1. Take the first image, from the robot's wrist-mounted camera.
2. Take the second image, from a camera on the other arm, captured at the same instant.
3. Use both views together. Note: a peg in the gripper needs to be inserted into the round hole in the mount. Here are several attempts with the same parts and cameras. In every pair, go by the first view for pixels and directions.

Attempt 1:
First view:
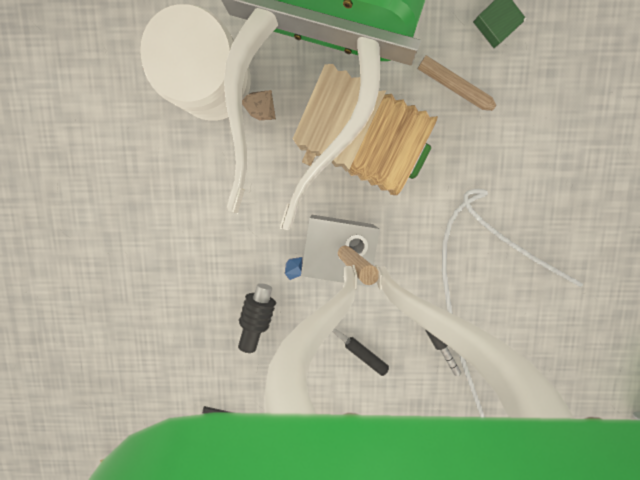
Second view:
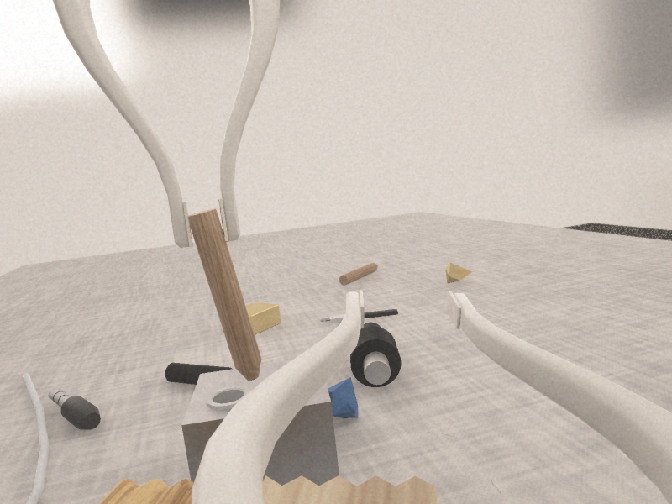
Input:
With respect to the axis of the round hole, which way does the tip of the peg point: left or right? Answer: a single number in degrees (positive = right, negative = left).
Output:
-8.6
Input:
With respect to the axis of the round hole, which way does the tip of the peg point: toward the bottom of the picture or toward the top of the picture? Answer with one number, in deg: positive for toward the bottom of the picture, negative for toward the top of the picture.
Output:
0.2
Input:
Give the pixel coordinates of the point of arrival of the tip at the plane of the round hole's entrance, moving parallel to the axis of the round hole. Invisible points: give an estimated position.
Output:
x=342, y=250
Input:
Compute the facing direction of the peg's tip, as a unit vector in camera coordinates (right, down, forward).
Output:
[-0.13, -0.15, 0.98]

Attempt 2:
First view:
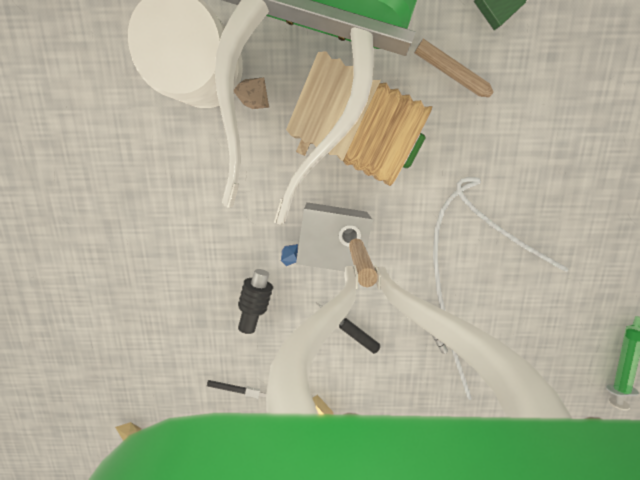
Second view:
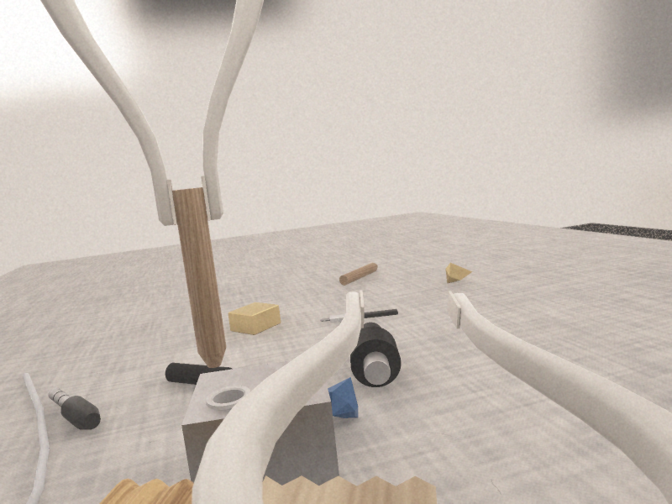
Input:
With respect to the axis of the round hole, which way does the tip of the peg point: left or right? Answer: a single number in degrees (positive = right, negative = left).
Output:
0.0
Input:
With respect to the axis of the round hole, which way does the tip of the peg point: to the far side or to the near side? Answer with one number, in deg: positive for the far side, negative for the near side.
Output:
0.0
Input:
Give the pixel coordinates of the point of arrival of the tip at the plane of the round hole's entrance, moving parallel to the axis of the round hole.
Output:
x=354, y=239
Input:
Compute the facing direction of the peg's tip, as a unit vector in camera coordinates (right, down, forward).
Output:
[0.02, -0.26, 0.97]
